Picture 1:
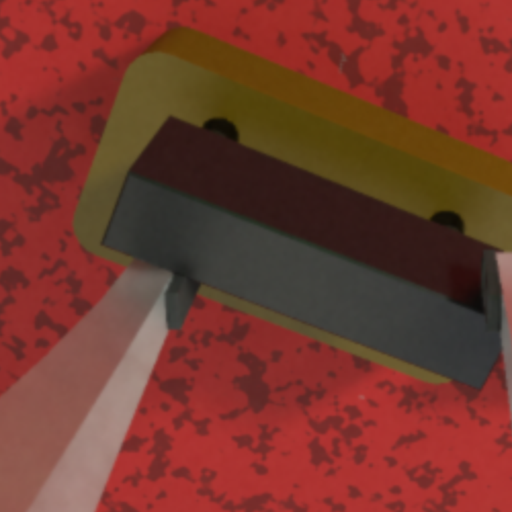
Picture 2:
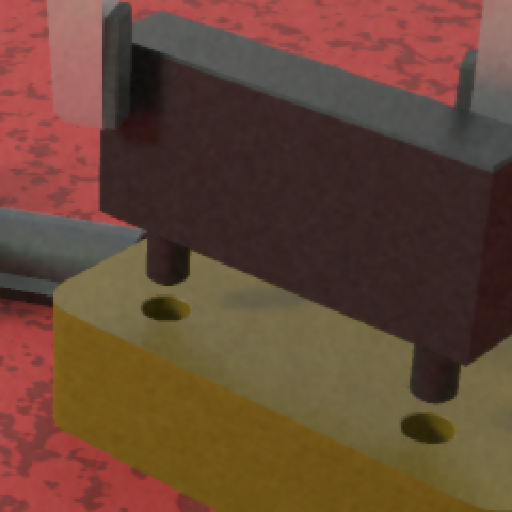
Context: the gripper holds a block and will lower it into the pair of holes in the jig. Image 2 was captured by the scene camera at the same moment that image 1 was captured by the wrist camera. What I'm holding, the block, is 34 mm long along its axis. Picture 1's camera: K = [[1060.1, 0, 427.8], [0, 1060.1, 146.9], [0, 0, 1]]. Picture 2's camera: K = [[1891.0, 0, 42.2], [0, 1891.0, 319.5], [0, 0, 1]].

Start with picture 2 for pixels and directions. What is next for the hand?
It's lined up and straight, so guide it straight in.
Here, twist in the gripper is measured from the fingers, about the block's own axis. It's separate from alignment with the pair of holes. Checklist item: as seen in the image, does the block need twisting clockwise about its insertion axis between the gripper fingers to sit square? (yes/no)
No
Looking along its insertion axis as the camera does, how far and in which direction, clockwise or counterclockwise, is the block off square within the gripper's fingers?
It's 23° clockwise off square in the fingers.
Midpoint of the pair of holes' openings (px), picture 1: [333, 183]
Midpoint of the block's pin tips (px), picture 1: [331, 193]
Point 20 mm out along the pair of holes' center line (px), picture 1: [323, 229]
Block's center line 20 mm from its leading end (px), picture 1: [320, 242]
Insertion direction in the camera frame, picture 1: [-0.01, -0.32, 0.95]
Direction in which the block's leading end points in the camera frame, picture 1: [-0.01, -0.33, 0.95]
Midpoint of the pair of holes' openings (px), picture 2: [290, 364]
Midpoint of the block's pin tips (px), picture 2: [293, 332]
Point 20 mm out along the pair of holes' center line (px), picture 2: [301, 226]
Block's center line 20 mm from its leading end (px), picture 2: [304, 191]
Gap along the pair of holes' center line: 4.9 mm
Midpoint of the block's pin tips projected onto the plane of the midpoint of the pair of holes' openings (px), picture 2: [290, 365]
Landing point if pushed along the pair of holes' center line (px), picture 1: [333, 182]
